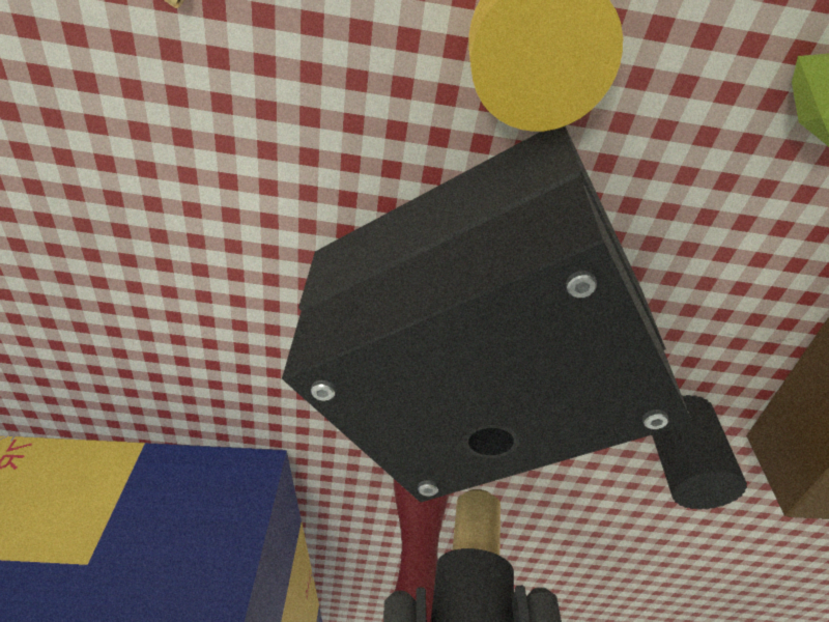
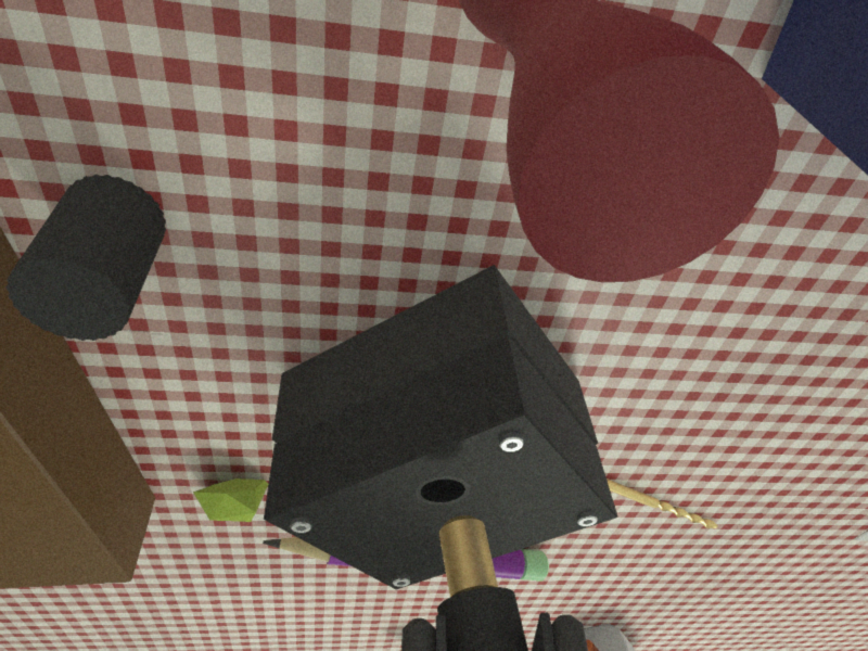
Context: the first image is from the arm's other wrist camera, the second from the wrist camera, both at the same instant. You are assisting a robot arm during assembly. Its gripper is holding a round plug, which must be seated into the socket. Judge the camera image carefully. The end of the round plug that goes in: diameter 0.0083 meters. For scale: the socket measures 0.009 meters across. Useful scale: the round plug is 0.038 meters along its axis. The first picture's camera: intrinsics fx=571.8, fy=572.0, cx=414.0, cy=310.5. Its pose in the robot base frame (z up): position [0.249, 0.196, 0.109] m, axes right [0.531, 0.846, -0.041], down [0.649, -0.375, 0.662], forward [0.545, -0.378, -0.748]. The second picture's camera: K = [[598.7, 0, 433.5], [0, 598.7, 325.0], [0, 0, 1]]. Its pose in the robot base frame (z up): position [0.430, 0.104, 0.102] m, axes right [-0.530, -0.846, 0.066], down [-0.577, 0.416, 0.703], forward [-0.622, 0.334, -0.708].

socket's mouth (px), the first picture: (491, 441)
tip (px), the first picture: (478, 498)
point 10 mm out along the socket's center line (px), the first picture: (494, 486)
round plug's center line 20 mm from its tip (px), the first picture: (473, 604)
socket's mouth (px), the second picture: (442, 490)
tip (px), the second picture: (460, 522)
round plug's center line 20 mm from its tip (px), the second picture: (483, 641)
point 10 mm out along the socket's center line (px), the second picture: (446, 538)
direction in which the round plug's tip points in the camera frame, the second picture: [-0.16, -0.73, 0.66]
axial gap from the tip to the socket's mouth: 9.5 mm
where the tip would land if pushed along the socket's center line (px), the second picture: (455, 477)
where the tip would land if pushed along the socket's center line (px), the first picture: (476, 455)
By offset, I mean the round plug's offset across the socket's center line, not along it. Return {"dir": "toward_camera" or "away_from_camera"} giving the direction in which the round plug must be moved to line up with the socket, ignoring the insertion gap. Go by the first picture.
{"dir": "toward_camera"}
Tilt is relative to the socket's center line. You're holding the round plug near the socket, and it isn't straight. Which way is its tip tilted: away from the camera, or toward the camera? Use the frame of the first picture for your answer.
away
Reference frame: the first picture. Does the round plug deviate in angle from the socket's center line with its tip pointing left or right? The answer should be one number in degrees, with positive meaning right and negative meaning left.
+5.1
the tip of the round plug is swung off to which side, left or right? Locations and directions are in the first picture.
right
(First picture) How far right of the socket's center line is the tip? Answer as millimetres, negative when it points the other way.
-3.0
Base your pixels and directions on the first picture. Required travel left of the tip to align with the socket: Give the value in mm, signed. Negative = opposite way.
-3.0
